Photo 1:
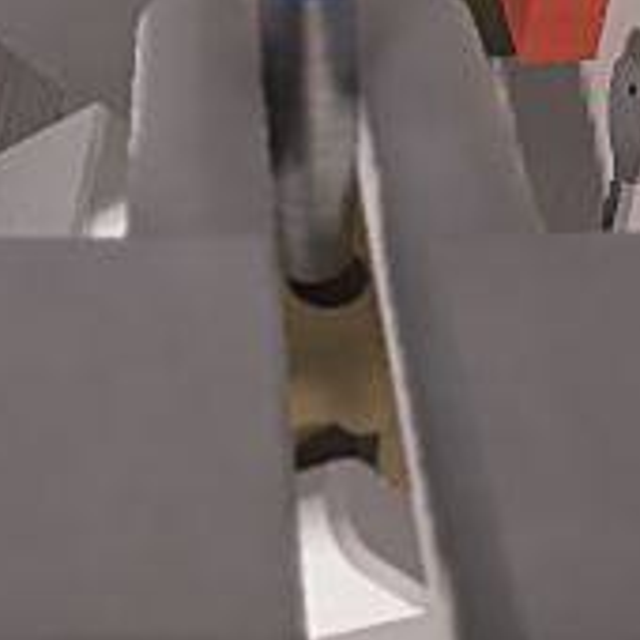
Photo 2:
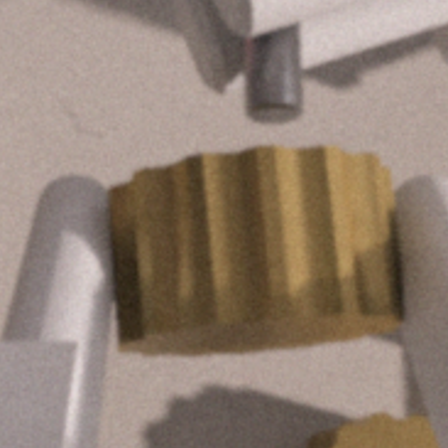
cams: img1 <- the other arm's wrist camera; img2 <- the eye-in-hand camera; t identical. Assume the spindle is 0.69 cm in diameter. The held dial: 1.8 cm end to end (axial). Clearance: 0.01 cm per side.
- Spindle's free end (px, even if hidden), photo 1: x=311, y=250
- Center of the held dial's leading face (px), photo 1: x=327, y=276
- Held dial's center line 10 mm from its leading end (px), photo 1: x=326, y=345
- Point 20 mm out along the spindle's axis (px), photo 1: x=312, y=377
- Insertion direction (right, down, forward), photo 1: [-0.06, -0.64, -0.76]
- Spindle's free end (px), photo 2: x=273, y=116
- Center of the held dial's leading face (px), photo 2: x=246, y=187
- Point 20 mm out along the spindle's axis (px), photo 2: x=276, y=286
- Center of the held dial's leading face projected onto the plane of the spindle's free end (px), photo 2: x=246, y=119
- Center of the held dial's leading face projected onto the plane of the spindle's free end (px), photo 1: x=327, y=220
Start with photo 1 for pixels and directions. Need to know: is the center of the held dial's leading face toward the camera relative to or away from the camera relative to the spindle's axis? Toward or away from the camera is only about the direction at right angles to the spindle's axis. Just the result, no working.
Away
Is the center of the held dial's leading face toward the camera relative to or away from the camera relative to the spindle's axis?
Away
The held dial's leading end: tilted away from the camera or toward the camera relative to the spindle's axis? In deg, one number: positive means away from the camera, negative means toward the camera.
+5
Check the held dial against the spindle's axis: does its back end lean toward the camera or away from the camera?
Toward
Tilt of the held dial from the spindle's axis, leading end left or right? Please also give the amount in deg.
1° right
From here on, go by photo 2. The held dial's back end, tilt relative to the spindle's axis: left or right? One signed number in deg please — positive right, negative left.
+5
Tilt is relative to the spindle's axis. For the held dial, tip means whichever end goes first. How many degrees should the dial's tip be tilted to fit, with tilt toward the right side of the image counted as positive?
5°
